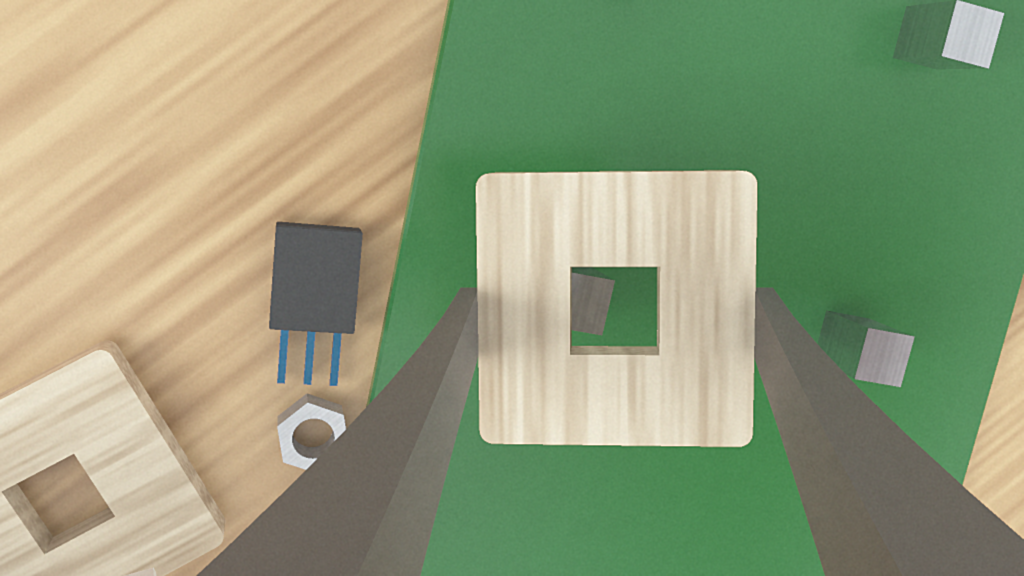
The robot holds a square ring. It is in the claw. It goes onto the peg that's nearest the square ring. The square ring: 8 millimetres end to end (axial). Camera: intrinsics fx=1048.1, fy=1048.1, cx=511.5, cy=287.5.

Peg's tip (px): [581, 303]
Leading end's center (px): [614, 304]
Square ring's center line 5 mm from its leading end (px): [614, 308]
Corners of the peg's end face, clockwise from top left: [561, 270], [614, 280], [602, 335], [548, 326]
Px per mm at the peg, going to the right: 5.2
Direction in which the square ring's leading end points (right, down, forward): [0.09, -0.13, 0.99]
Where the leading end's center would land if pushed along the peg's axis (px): [585, 284]
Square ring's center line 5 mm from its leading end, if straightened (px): [623, 310]
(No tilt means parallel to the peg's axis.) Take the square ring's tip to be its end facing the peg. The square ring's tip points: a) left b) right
b
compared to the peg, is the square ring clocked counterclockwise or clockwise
counterclockwise
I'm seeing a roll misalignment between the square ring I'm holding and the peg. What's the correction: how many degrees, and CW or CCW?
13° CW
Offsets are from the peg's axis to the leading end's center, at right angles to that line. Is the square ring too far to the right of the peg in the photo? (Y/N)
Y
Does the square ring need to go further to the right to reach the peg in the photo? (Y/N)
N
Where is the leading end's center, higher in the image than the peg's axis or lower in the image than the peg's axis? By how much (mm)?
3 mm higher
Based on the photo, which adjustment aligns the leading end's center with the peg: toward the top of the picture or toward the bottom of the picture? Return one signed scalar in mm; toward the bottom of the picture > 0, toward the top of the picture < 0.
3
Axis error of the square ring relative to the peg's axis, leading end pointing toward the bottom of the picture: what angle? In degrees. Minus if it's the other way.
4
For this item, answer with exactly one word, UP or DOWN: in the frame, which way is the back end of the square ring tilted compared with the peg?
UP
